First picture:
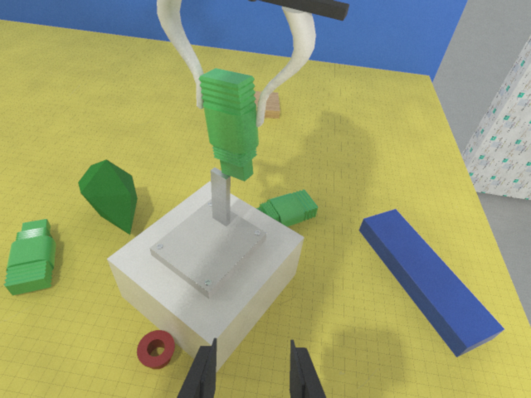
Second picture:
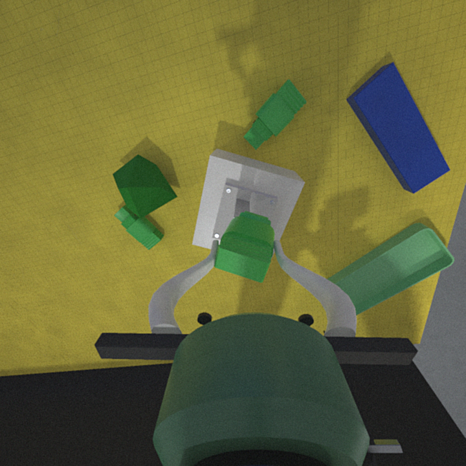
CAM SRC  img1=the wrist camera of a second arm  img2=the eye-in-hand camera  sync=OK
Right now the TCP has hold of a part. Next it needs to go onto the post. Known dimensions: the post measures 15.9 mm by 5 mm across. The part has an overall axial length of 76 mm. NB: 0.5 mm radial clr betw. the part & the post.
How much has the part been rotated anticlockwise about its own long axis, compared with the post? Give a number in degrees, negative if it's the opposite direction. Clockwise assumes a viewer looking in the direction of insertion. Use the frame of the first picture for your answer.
2
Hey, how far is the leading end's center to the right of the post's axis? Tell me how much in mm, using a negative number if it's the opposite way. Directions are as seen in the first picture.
13
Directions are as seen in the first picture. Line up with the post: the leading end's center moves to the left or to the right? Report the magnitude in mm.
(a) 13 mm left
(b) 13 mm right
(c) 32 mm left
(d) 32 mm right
a
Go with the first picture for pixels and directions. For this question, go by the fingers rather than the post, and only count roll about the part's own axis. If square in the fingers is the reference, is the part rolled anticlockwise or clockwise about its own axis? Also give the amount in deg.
Clockwise, 14°
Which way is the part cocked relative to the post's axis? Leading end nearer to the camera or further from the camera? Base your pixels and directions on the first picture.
Nearer
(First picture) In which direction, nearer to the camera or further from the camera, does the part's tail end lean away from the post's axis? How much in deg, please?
Further, 6°
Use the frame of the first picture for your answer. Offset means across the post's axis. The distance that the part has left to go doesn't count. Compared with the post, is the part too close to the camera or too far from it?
Too close
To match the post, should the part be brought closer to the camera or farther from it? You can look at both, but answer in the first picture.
Farther
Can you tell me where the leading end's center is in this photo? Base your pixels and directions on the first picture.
(237, 173)
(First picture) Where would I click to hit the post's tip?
(220, 173)
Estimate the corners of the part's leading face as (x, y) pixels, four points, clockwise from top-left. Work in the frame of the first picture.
(221, 172), (230, 165), (253, 173), (244, 182)
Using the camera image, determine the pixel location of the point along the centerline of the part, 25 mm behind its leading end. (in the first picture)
(234, 145)
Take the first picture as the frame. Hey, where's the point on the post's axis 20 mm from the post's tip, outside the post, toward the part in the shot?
(220, 152)
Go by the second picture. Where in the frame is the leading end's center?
(255, 219)
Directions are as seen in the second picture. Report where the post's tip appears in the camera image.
(241, 222)
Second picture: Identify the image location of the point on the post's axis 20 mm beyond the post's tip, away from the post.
(240, 232)
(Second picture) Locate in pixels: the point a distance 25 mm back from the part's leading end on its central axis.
(251, 230)
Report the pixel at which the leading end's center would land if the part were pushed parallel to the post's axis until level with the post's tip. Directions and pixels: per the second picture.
(254, 218)
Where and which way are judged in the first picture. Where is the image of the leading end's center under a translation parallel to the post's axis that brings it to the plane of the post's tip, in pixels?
(237, 175)
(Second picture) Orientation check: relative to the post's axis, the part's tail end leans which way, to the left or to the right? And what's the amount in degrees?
Left, 8°
